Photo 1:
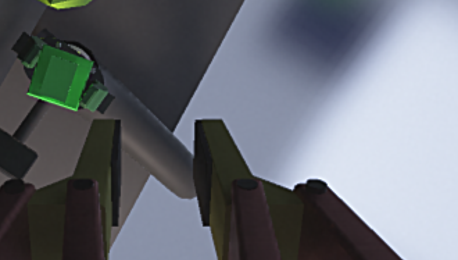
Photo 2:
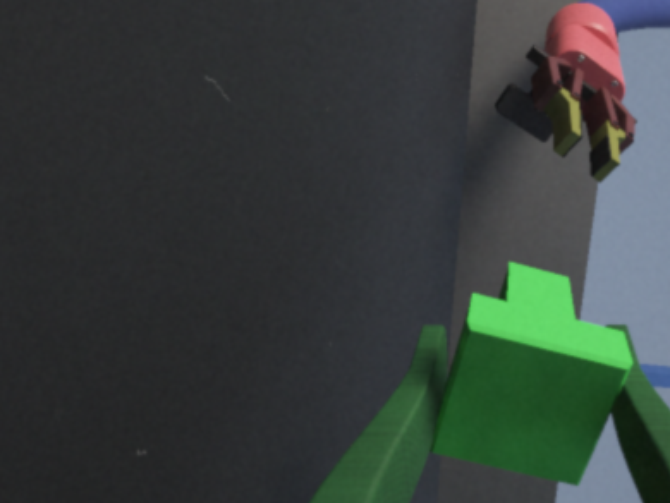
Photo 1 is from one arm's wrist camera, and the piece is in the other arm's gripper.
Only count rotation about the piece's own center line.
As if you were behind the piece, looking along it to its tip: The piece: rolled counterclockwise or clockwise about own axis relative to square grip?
clockwise
